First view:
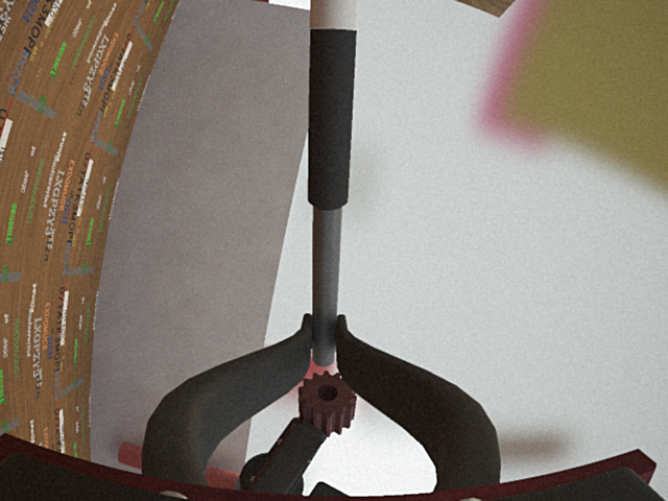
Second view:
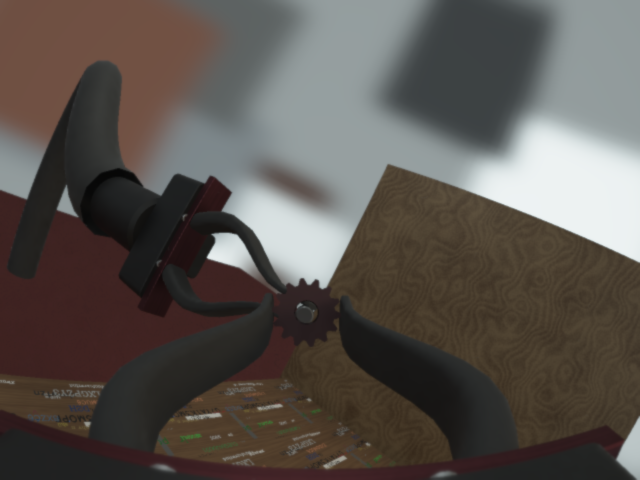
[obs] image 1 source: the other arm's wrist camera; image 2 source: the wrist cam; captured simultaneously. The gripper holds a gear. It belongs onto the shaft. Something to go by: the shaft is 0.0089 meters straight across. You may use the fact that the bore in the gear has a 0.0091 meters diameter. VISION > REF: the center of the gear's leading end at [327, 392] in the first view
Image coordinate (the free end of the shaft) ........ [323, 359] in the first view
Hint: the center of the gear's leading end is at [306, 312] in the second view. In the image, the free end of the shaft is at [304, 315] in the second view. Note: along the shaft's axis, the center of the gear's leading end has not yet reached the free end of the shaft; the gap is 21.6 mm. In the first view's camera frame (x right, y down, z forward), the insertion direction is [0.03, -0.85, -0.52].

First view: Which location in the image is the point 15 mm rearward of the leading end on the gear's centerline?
[326, 412]
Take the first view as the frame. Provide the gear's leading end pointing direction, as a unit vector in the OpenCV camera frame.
[0.03, -0.85, -0.52]
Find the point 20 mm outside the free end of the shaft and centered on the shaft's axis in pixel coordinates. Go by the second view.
[303, 316]
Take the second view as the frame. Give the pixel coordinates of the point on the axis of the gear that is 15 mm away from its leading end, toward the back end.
[306, 312]
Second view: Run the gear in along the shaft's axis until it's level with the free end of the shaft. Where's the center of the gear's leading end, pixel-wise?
[306, 311]
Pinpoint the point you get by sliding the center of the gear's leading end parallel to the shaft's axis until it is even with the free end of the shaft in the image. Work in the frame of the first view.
[328, 359]
